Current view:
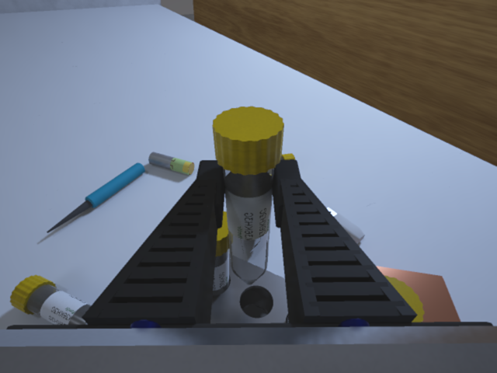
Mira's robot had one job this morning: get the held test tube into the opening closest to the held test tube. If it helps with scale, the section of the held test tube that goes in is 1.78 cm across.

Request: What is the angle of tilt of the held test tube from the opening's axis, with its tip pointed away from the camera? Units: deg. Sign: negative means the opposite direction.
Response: 0

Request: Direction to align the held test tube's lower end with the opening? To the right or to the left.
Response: Right

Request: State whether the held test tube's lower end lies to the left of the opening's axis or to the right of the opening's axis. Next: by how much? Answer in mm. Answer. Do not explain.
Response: 5.0 mm left

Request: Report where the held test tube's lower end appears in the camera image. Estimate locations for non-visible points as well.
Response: (249, 281)

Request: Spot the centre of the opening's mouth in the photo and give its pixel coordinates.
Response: (256, 301)

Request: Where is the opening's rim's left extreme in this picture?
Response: (239, 299)

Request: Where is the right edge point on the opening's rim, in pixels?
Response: (273, 303)

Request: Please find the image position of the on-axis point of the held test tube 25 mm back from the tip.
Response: (249, 252)

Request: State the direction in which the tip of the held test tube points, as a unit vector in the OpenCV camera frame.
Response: [0.01, 0.75, 0.66]

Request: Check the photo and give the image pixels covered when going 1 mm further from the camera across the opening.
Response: 1.7

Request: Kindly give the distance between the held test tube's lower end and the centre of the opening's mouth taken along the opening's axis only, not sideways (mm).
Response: 21.1

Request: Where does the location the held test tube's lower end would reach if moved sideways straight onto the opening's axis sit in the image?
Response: (258, 281)

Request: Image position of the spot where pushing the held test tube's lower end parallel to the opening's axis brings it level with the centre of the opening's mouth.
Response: (247, 300)

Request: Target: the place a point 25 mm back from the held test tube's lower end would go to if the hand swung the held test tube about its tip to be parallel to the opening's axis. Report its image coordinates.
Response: (251, 252)
